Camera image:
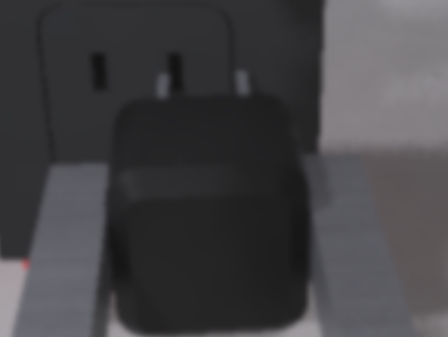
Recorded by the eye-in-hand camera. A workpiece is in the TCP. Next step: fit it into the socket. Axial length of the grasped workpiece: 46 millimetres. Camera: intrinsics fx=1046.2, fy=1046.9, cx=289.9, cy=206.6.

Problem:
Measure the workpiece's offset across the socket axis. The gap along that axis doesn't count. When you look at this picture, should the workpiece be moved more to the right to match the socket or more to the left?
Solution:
left
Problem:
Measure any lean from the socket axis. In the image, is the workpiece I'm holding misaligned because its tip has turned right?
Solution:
No
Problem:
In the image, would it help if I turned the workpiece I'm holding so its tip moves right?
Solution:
Yes
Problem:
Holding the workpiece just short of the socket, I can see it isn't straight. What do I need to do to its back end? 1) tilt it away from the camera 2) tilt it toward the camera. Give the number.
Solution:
1
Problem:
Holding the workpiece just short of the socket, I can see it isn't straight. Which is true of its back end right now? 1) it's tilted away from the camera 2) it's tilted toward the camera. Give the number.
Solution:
2
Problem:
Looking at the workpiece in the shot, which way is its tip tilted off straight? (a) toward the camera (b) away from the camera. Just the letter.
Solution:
b
